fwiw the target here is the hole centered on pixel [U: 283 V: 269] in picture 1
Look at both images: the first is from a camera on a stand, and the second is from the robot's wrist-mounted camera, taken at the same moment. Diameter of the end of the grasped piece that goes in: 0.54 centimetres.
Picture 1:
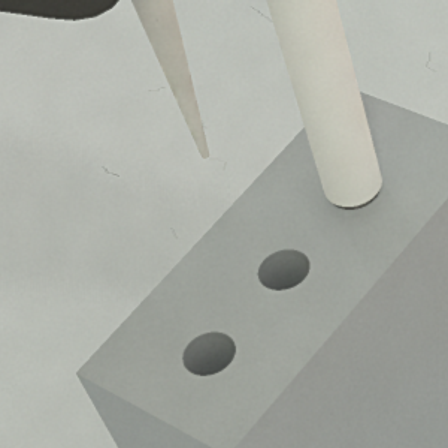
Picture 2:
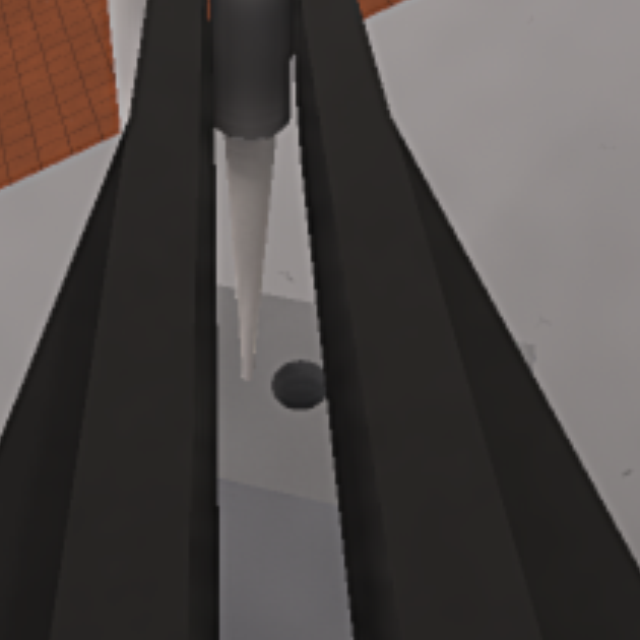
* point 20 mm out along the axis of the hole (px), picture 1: x=245, y=161
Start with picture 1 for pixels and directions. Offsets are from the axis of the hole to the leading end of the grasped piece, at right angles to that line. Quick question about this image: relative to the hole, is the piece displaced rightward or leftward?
It's displaced leftward.
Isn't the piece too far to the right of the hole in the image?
No
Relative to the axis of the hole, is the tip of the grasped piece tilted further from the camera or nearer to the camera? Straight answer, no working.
further
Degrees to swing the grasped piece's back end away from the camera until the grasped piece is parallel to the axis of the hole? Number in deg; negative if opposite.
5
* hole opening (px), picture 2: x=300, y=384
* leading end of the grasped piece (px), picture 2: x=247, y=376
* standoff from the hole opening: 14 mm
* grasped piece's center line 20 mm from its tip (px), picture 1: x=166, y=41
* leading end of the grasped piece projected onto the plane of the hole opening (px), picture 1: x=232, y=227
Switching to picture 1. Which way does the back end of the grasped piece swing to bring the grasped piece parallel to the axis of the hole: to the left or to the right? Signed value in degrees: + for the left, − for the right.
2
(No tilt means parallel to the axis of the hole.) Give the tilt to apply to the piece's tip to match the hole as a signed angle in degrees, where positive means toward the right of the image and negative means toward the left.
+2°
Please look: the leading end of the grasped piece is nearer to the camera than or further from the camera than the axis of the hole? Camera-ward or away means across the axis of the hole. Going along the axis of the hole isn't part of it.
further
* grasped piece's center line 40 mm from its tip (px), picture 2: x=251, y=65
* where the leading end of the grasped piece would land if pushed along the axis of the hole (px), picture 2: x=252, y=461
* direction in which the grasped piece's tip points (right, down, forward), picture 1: [0.14, 0.51, 0.85]
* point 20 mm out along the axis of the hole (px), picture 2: x=296, y=261
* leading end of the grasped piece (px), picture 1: x=205, y=155
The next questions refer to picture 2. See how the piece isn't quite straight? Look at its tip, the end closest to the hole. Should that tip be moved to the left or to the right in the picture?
Right
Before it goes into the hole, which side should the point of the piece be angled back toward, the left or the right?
It should be angled back toward the right.
